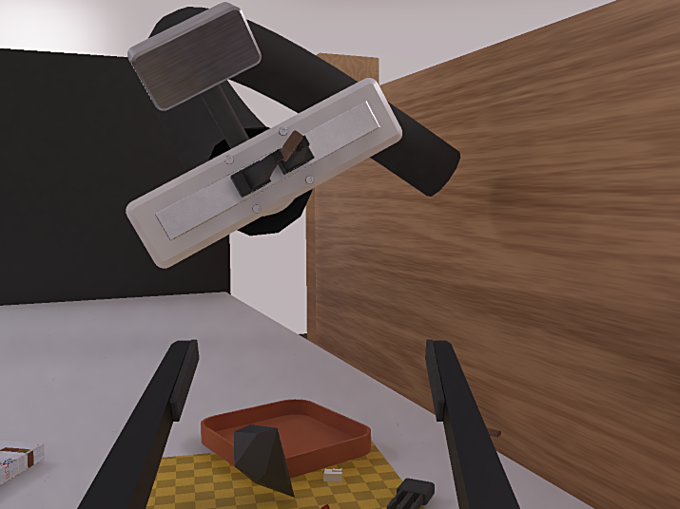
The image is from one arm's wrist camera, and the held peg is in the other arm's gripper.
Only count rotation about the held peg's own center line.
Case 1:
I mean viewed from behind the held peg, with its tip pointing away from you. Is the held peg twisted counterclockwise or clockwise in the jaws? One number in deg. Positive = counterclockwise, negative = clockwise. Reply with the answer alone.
-25.7
